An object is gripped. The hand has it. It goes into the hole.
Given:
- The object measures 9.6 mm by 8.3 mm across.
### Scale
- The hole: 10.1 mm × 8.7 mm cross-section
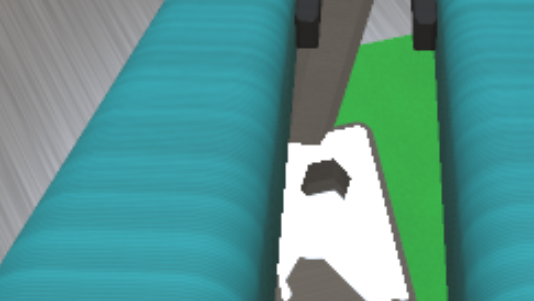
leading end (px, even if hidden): (304, 121)
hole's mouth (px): (325, 183)
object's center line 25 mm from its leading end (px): (327, 33)
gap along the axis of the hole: 45.3 mm
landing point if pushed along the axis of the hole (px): (305, 212)
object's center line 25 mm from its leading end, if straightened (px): (303, 51)
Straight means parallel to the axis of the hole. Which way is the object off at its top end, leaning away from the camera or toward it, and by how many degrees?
Away from the camera, 7°
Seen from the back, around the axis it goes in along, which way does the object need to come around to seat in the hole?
Counterclockwise
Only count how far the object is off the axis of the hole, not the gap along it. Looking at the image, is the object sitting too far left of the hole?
Yes
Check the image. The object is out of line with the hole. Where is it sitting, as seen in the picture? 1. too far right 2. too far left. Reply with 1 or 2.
2
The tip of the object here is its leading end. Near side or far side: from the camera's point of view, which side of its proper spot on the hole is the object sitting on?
Near side
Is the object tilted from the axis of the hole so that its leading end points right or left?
left
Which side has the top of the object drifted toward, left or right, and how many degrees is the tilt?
Right, 8°
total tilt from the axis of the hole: 10°
